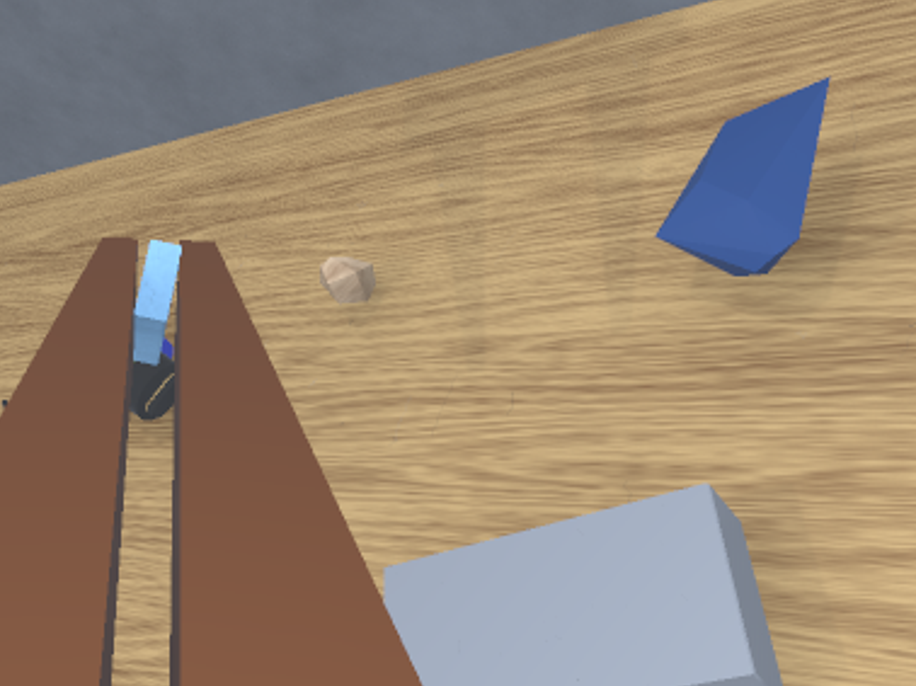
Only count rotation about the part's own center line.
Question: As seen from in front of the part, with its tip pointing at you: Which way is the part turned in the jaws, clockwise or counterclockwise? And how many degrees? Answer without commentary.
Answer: Counterclockwise, 9.9 degrees

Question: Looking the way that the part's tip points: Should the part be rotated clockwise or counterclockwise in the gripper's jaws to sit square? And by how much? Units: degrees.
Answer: Counterclockwise, 9.9 degrees
